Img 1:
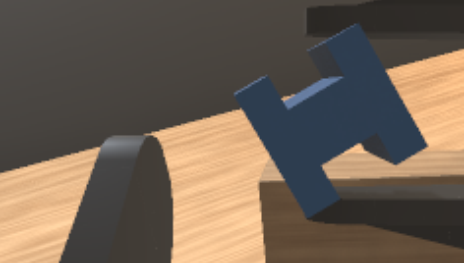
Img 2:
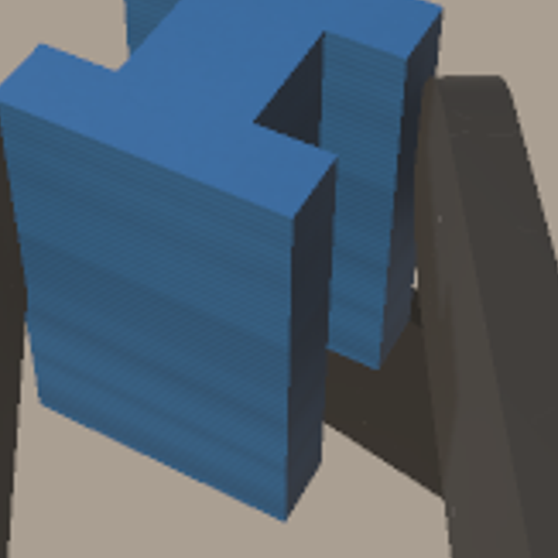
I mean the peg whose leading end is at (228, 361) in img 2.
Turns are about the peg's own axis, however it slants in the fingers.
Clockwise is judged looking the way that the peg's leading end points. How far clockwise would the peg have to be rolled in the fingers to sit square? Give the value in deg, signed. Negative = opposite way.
-30
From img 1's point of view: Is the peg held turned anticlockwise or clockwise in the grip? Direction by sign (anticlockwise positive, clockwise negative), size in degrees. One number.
+30
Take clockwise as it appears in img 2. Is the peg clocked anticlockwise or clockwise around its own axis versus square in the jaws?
clockwise
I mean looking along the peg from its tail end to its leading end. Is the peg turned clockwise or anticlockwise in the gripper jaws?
clockwise
